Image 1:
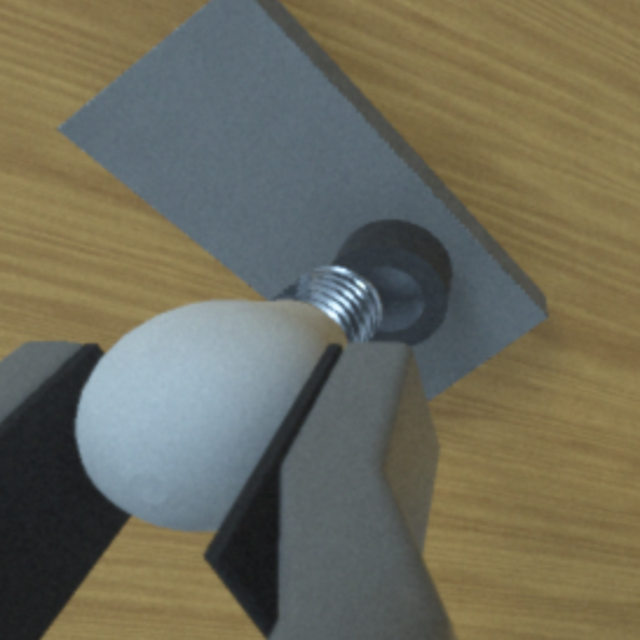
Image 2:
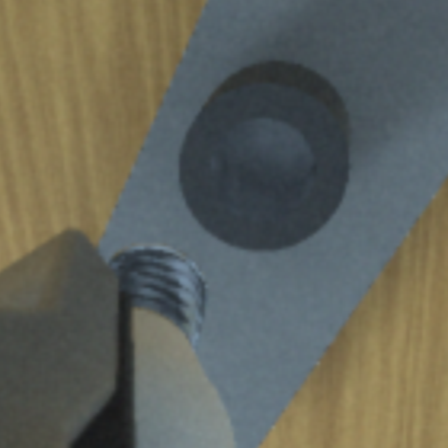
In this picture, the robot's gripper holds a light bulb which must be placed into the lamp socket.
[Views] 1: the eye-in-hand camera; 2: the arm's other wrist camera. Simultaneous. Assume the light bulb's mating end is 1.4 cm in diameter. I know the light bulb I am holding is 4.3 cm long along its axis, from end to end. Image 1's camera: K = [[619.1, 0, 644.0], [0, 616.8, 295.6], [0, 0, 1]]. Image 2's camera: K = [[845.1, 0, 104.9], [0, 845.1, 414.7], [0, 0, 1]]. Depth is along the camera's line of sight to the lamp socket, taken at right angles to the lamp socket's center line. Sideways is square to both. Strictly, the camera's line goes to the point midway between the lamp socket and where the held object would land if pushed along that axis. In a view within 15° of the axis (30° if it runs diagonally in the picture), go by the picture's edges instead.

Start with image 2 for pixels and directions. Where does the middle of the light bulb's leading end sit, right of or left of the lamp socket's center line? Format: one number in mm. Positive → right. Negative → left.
-7.2

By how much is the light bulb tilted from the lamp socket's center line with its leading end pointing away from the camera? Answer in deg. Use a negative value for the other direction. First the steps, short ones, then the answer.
Leading end at [154, 286]
10 mm back along its center line: [140, 335]
If it were straight, that would be at [136, 321]
The difference has a component of 12.2 px farther from the camera
At about 7.34 px/mm, that's 12.2 / 7.34 = 1.7 mm
Its rear end leans asin(1.7 / 10) = 10° that way, so its leading end points closer to the camera
Final answer: -10

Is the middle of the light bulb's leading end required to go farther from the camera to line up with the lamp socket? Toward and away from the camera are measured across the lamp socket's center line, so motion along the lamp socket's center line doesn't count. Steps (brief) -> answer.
Image 2: leading end at [154, 286], lamp socket at [261, 171]
Image 1: leading end at [340, 304], lamp socket at [385, 300]
Let g be the gap along the axis, d the offset away from image 2's camera, and s the offset to the right in image 2
s ≈ -7.2 mm
In image 2 it looks 17.1 mm out along the axis: 0.31 g + 0.95 d + 0.09 s = 17.1
In image 1 it looks 2.6 mm out along the axis: 0.48 g - 0.39 d + 0.79 s = 2.6
Solving: g = 25.6 mm, d = 10.3 mm
Final answer: No

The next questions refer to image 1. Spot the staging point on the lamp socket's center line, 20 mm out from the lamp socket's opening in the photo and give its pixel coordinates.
[368, 351]

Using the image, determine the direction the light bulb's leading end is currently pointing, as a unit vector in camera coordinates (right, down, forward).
[-0.02, -0.40, 0.91]

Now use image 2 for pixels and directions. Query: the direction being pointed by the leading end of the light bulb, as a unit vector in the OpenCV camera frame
[0.20, -0.69, 0.69]

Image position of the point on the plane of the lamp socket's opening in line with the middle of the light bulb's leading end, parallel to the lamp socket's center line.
[189, 216]

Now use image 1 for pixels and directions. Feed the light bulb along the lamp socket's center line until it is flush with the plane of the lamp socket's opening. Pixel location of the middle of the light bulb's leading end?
[369, 243]
